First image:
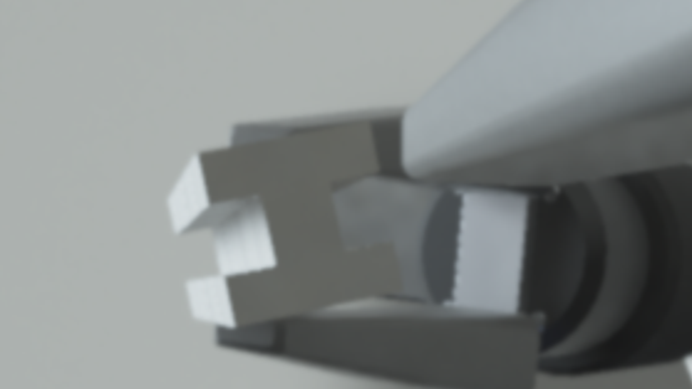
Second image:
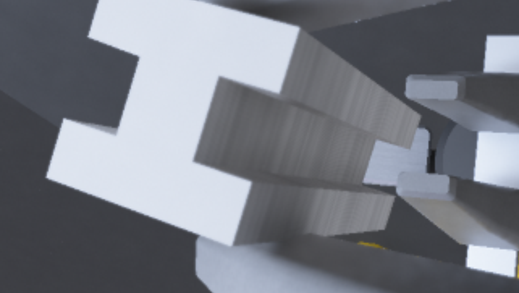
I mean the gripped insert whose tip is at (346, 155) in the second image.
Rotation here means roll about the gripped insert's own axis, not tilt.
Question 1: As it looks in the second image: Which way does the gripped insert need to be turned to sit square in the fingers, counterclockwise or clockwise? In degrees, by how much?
16° counterclockwise
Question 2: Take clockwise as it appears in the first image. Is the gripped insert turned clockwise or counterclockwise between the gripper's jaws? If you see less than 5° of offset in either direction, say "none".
counterclockwise
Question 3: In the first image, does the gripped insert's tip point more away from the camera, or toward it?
toward
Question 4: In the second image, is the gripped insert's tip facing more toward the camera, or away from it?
away
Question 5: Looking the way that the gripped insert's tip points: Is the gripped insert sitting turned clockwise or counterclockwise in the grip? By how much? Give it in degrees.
16° clockwise
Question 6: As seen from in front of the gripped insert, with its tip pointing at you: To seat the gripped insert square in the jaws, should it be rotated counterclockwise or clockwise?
clockwise
